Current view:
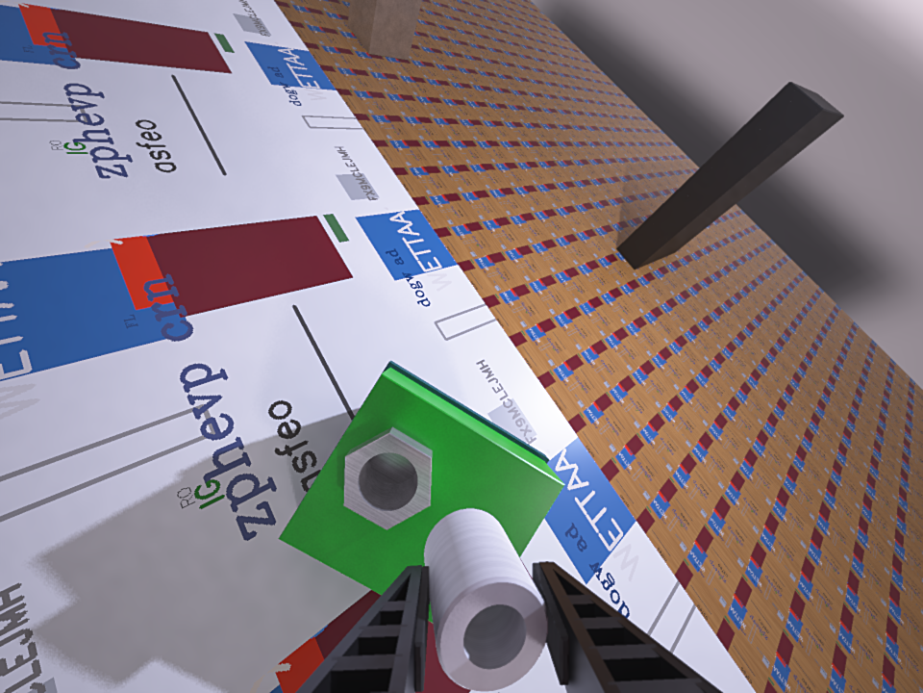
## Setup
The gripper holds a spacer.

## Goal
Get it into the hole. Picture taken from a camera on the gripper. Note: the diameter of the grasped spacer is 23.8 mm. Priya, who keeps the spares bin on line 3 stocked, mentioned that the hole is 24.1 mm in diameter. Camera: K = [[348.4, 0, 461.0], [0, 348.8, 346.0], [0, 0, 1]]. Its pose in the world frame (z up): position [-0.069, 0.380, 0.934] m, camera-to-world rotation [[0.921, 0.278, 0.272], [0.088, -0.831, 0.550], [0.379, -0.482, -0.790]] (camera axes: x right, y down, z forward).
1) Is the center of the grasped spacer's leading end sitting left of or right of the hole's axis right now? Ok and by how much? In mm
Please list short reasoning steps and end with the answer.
Leading end at (466, 550), hole at (388, 482)
Gap along the axis ≈ 45.3 mm
Pushed straight in, it lands at (456, 482)
Its miss has a component of 67.9 px right
Scale that way ≈ 2.45 px/mm
Offset = 67.9 / 2.45 = 27.7 mm
So: right, 27.7 mm
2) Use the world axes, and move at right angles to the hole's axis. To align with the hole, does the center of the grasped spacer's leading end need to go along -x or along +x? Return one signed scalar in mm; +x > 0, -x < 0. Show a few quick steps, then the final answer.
Move right ≈ -27.7 mm, along [0.96, 0.07, 0.27]
Move farther from the camera ≈ 1.0 mm, along [0.21, -0.82, -0.53]
x: -27.7 × 0.96 + 1.0 × 0.21 = -26.4 mm
So: -26.4
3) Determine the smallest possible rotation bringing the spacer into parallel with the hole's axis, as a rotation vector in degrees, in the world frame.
[2, -5, -3]
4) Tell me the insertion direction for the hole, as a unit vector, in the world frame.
[0.19, 0.57, -0.80]
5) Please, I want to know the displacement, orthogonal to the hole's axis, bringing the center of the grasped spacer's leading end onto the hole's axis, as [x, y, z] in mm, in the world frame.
[-26.4, -2.6, -8.1]
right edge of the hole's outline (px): (417, 483)
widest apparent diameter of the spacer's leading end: 87 px
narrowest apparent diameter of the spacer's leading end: 77 px
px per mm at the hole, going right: 2.5
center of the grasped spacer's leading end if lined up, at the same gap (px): (366, 550)
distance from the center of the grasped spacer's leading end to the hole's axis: 27.7 mm
